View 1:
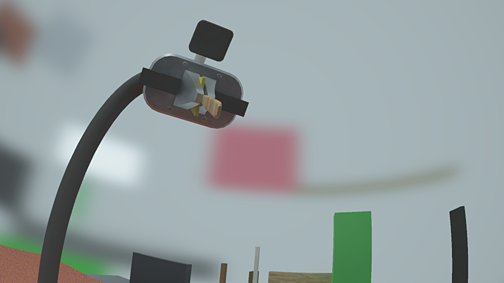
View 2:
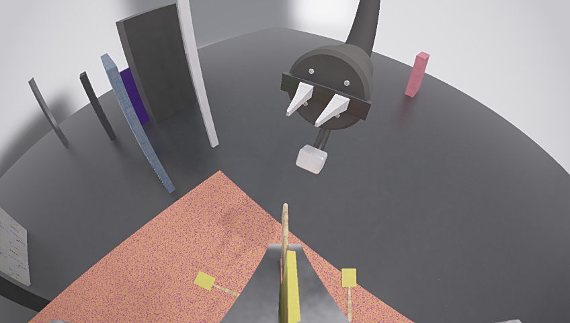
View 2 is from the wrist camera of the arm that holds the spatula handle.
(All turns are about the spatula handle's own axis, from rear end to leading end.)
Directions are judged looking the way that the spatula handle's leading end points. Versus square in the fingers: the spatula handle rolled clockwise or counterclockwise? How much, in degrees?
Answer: clockwise, 8 degrees
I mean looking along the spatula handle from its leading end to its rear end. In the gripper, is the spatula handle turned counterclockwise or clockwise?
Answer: counterclockwise
